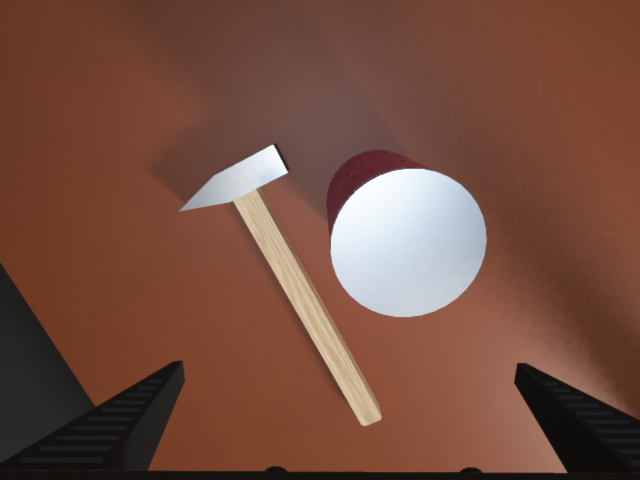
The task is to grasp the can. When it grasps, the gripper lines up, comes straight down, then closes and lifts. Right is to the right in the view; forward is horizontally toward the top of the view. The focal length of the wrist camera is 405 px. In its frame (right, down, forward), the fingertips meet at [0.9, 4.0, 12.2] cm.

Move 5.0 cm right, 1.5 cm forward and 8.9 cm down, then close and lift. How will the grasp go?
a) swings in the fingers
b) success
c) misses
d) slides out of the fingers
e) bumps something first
e
